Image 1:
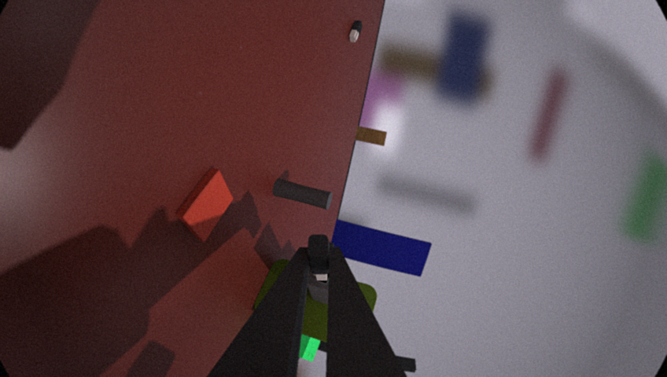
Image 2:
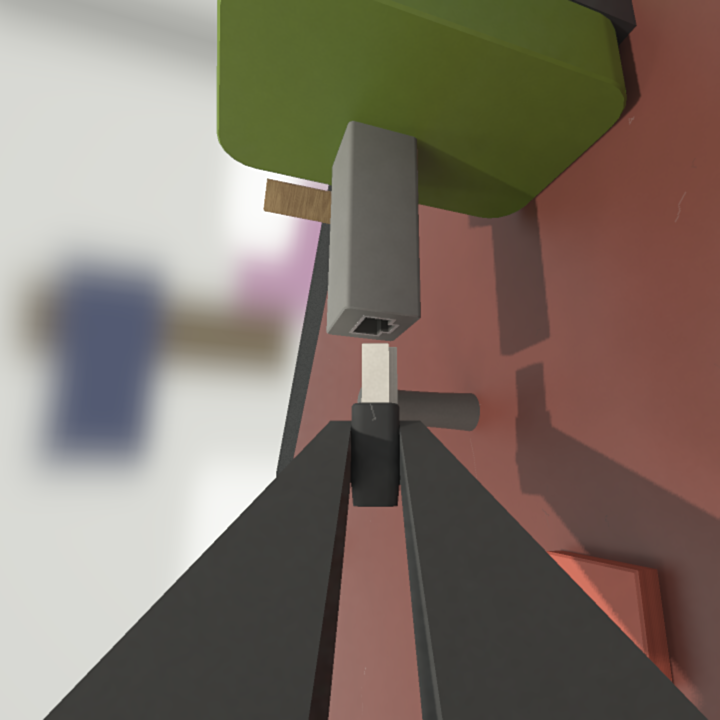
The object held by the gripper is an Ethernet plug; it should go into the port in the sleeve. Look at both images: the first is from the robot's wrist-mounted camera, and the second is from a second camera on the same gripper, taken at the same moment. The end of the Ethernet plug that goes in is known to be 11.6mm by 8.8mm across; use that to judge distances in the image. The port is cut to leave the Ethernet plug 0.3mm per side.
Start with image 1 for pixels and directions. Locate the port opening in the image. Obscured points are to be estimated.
[324, 274]

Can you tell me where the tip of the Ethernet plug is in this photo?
[322, 272]

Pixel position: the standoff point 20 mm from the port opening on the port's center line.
[322, 263]

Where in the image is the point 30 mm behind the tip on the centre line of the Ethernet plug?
[319, 252]

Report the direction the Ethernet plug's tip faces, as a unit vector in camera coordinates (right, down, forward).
[0.02, 0.67, 0.74]

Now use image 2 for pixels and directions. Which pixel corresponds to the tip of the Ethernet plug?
[375, 349]

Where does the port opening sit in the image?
[371, 326]

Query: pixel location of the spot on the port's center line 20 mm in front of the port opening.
[371, 400]

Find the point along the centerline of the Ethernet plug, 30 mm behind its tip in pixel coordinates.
[375, 467]

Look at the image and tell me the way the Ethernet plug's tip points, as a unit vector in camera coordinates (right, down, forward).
[0.00, -0.97, 0.23]

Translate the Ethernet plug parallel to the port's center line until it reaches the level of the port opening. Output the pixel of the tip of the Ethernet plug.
[375, 325]

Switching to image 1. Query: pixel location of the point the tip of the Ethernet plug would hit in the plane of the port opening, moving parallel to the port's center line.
[322, 275]

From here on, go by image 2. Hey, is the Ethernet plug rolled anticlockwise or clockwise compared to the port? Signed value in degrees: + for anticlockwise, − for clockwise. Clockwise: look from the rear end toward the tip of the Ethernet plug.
19

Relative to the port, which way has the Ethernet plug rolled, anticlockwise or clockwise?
Anticlockwise

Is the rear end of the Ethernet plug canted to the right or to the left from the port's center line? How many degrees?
0°

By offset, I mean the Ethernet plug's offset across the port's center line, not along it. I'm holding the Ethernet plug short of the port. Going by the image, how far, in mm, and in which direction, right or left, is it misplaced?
1.0 mm, right

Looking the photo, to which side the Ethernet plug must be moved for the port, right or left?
Left

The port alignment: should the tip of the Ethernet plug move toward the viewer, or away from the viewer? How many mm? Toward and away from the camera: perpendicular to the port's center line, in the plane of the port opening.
Away, 1.0 mm

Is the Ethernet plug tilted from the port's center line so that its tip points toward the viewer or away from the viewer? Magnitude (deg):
Toward, 2°

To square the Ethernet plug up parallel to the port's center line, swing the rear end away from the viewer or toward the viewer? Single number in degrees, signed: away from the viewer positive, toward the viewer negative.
-2

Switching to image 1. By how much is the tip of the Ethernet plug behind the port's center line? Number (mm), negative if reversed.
-0.8

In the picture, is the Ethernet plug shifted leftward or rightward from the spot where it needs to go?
It's shifted leftward.

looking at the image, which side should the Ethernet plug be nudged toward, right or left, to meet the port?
right
